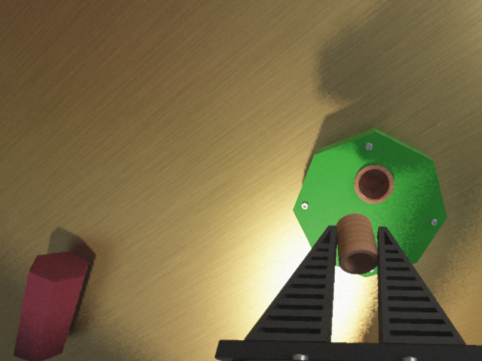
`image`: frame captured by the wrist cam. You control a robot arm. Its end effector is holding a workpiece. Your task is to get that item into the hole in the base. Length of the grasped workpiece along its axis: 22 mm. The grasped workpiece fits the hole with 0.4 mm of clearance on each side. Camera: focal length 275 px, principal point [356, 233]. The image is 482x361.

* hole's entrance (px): [374, 184]
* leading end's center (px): [353, 227]
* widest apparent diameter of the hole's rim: 31 px
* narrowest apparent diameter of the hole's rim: 30 px
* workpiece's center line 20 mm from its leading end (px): [358, 259]
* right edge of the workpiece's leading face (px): [371, 225]
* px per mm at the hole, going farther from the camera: 1.7
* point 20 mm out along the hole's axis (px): [375, 195]
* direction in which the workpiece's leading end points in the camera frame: [-0.12, -0.69, 0.71]
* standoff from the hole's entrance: 38.9 mm
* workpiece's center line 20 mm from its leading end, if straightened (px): [352, 247]
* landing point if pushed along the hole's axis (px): [355, 200]
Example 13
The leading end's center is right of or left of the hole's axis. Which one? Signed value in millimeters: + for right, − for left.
-11.8
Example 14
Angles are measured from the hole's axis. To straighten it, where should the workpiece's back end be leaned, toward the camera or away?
It should be leaned toward the camera.
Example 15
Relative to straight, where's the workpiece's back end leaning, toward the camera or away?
It's leaning away from the camera.
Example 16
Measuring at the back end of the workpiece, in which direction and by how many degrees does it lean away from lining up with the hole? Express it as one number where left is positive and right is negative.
-6°
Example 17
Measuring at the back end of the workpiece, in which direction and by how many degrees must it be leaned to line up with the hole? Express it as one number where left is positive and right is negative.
+6°
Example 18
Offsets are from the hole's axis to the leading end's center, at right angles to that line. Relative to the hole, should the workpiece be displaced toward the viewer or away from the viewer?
Toward the viewer
